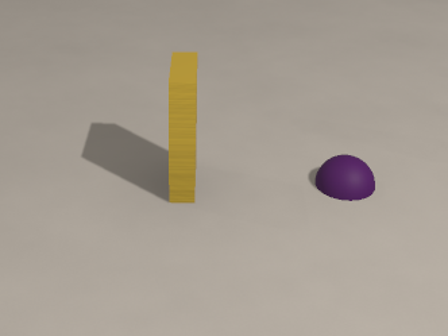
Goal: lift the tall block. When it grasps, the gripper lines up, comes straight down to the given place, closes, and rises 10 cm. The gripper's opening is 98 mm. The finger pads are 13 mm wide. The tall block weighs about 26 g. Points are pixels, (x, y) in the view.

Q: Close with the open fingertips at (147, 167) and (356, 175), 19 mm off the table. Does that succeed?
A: No
